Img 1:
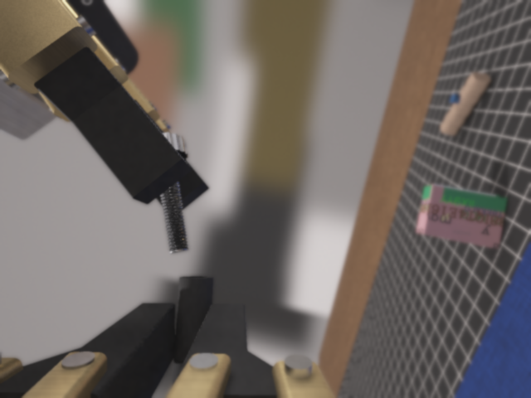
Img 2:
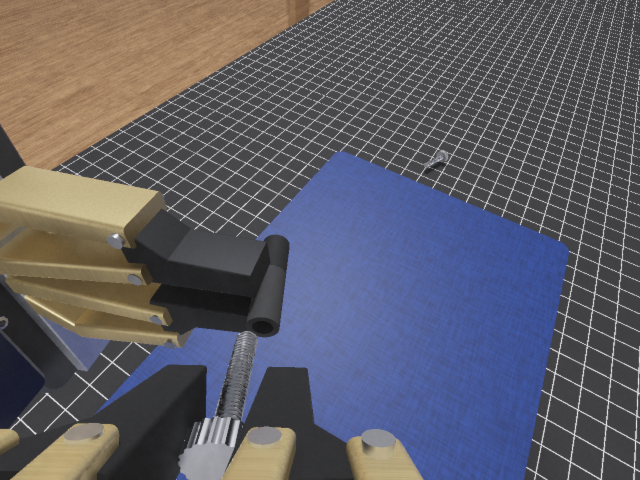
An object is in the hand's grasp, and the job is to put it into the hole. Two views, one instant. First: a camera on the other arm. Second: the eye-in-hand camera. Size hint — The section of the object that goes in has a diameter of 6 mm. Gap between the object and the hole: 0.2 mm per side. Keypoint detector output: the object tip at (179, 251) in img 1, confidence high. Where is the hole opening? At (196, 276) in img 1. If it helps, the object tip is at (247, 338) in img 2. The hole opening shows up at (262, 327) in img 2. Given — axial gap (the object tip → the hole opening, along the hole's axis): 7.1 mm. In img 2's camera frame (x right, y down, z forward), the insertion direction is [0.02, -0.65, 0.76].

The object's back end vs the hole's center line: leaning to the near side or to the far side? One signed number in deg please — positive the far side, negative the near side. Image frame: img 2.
-13
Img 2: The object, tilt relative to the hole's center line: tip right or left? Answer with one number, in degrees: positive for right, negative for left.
2
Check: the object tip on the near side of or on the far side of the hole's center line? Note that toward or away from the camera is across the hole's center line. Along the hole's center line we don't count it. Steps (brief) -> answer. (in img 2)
Img 2: tip at (247, 338), hole at (262, 327)
Img 1: tip at (179, 251), hole at (196, 276)
Let g be the gap along the axis, d the offset away from img 2's camera, and s the offset to the right in img 2
s ≈ -3.6 mm
In img 2 it looks 3.5 mm out along the axis: 0.82 g + 0.57 d + 0.01 s = 3.5
In img 1 it looks -5.2 mm across the axis (right is positive): 0.9 d + 0.44 s = -5.2
Solving: g = 7.1 mm, d = -4.0 mm
=> Near side
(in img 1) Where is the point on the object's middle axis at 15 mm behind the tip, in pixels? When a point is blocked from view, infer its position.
(171, 202)
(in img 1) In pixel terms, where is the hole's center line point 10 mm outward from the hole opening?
(198, 242)
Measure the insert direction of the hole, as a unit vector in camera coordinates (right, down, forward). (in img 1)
[-0.02, 0.98, -0.19]
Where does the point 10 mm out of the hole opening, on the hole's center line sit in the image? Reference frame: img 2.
(257, 358)
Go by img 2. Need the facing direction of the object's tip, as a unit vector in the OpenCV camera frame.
[0.00, -0.46, 0.89]
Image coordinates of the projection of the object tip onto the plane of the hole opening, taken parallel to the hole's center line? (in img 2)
(251, 317)
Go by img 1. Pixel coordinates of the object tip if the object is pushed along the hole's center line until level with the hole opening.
(177, 277)
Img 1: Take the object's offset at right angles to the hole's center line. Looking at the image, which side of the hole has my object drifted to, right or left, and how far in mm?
Left, 5.2 mm
